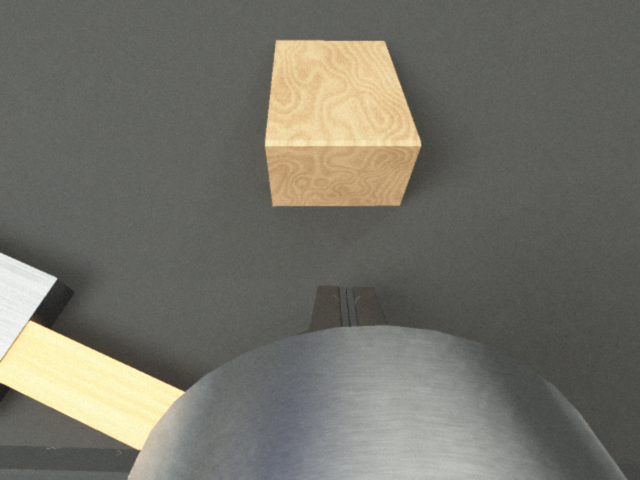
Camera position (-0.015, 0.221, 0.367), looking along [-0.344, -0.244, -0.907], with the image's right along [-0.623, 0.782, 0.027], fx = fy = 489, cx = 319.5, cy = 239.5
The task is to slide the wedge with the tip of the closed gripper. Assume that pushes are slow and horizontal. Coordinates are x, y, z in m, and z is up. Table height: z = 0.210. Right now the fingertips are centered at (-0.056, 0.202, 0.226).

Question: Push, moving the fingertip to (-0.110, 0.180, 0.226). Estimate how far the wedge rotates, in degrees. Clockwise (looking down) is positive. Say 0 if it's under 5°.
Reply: -12

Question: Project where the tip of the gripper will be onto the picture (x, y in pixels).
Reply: (387, 152)

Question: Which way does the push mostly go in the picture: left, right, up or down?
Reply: up

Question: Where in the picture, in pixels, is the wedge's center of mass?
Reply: (335, 121)

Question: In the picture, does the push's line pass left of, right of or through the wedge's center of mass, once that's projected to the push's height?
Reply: Right of it
